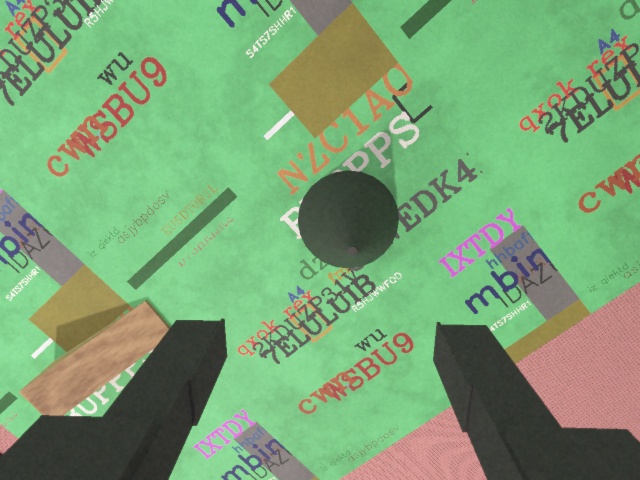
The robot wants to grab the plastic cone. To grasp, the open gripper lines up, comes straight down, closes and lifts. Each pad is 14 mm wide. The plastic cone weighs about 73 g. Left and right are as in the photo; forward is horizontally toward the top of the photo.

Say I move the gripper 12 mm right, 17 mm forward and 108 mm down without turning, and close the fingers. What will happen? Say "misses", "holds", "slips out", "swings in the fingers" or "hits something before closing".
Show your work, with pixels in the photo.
Open fingertips: (292, 211) and (411, 213)
Their height above the table: 41 mm
Way in: clear.
The fingers overlap it by 10 mm from their tips.
They meet a corner or a slope.
That's too steep for friction to hold.
Answer: slips out

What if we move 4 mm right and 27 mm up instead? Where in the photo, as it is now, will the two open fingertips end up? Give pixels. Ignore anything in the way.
(214, 392) and (475, 398)

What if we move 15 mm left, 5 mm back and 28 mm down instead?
(206, 311) and (377, 314)
